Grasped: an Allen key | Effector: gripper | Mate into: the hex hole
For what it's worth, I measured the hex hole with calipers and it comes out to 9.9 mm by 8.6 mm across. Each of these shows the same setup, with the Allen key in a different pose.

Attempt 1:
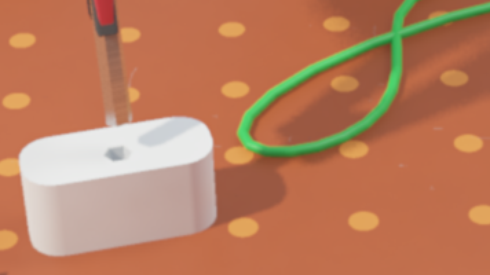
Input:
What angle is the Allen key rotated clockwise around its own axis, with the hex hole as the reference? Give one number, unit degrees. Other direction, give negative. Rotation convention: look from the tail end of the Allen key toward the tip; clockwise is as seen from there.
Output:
-9

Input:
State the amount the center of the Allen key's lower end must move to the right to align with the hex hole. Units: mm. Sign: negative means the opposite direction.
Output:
-1.4

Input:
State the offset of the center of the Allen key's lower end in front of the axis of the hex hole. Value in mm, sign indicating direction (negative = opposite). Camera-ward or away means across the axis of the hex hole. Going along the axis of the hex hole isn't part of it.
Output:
-1.6
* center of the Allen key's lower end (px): [119, 122]
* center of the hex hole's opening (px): [118, 153]

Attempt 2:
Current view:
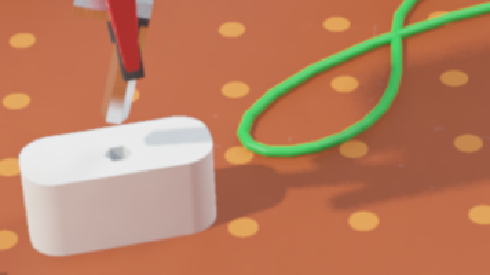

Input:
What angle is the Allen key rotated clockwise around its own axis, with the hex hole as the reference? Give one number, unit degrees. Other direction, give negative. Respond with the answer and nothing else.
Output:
16

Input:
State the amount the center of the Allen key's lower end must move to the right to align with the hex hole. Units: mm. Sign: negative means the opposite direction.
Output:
0.1

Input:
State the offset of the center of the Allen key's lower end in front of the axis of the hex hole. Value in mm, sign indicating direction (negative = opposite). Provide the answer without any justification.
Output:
-1.9
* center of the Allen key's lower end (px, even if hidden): [114, 114]
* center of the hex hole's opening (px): [118, 153]

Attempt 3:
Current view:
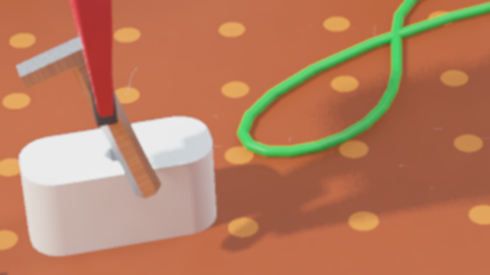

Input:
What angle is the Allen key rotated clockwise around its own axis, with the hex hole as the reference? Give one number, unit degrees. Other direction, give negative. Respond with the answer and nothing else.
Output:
0

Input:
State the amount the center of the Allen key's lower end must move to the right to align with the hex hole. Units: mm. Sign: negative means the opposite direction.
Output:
-9.4

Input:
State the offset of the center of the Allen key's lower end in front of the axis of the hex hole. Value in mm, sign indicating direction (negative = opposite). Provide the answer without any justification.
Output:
27.4
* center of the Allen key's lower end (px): [149, 191]
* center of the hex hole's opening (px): [118, 153]
